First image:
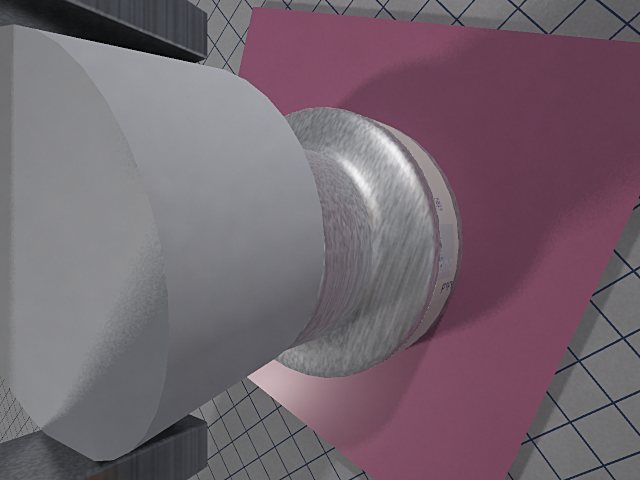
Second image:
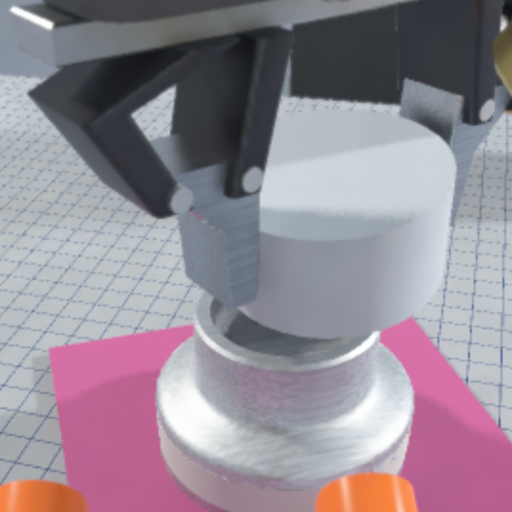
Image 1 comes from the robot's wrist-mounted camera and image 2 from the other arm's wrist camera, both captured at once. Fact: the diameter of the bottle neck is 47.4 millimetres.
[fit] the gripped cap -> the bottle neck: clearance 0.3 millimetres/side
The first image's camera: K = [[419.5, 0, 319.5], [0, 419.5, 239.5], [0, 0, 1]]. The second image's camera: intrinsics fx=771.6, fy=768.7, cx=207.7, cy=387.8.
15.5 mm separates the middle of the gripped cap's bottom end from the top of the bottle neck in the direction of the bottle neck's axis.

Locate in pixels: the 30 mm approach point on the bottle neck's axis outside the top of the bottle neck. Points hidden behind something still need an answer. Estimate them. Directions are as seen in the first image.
(85, 260)
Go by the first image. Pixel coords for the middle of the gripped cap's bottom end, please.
(198, 226)
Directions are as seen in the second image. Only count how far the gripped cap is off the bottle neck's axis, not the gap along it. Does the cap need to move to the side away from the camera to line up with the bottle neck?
Yes
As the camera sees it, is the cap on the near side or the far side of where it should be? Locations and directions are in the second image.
the near side
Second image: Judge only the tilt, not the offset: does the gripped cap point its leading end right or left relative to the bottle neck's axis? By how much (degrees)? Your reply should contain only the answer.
Right, 4°
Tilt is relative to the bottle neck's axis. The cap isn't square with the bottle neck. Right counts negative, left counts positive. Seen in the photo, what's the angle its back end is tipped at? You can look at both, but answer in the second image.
4°
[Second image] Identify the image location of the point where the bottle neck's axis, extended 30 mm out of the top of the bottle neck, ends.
(291, 200)
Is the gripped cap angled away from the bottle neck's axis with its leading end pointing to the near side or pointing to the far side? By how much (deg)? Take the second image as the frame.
Far side, 7°
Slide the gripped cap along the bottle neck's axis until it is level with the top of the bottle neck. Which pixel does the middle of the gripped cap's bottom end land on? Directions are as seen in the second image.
(325, 319)
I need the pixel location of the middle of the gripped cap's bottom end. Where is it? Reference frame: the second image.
(330, 265)
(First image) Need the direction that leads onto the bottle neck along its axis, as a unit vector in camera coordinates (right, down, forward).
[0.59, -0.04, 0.81]
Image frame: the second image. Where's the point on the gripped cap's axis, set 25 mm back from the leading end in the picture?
(329, 170)
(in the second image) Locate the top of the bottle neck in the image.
(286, 309)
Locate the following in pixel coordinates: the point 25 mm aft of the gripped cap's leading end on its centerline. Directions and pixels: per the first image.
(36, 257)
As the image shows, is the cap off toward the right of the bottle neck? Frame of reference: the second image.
Yes
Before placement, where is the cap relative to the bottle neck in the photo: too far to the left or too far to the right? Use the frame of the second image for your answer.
It's too far to the right.
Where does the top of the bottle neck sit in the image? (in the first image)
(231, 249)
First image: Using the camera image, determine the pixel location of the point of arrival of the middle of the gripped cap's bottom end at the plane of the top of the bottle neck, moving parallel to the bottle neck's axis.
(262, 225)
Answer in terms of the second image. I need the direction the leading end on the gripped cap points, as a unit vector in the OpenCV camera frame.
[0.12, 0.68, 0.72]
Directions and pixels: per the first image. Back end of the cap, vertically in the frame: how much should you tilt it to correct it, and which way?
8°, up
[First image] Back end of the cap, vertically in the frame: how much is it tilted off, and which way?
8°, down
